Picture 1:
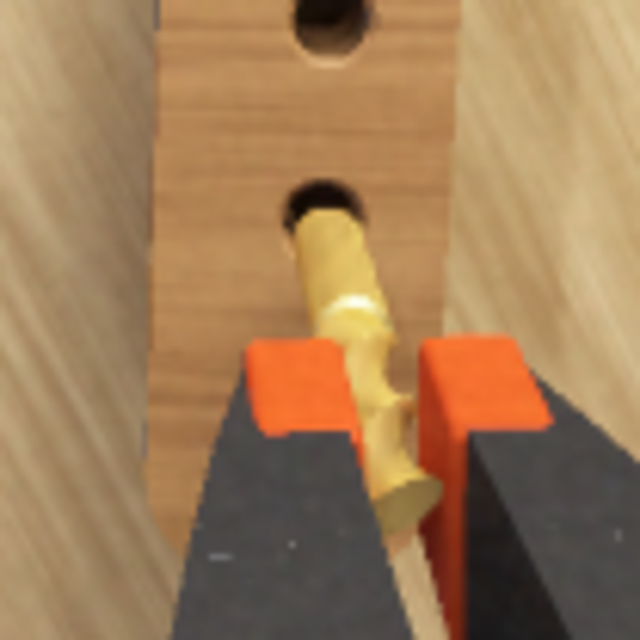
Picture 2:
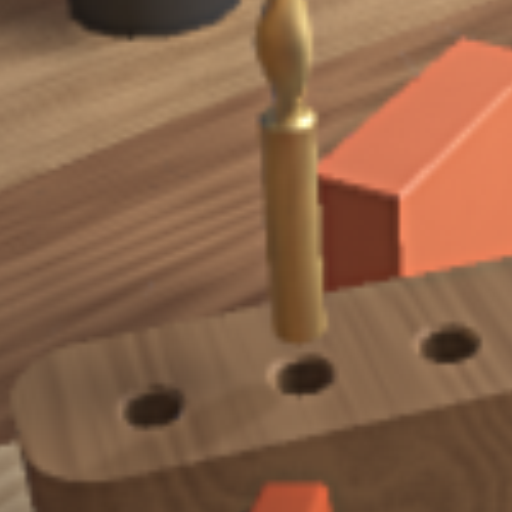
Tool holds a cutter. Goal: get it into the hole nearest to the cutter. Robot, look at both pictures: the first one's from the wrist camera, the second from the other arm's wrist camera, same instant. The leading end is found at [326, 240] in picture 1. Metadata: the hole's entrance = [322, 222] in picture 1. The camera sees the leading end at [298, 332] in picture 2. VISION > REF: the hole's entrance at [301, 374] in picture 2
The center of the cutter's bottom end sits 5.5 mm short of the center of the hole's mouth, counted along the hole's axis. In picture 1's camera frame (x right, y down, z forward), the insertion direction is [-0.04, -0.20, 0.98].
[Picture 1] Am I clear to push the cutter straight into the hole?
Yes. It's lined up and straight, so push it straight in.
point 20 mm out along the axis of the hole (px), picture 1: [341, 291]
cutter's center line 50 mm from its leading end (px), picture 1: [386, 457]
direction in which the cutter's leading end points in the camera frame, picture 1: [-0.04, -0.20, 0.98]
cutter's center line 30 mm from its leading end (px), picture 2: [284, 76]
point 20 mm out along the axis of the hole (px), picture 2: [291, 214]
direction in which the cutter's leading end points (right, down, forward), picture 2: [-0.05, 0.82, 0.57]
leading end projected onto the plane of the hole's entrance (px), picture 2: [301, 373]
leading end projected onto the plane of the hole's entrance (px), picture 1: [322, 222]
